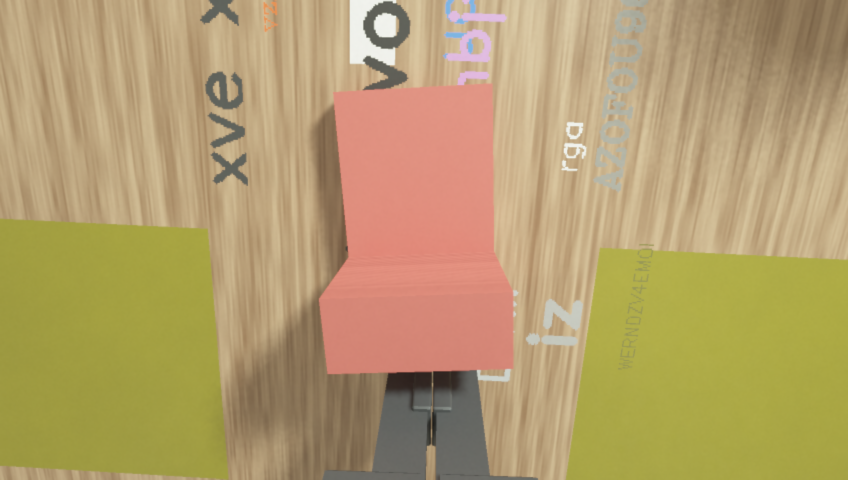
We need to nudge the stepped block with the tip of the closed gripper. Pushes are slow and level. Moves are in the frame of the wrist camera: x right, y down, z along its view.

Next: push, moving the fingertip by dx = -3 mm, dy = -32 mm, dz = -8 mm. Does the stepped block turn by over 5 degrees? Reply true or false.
false
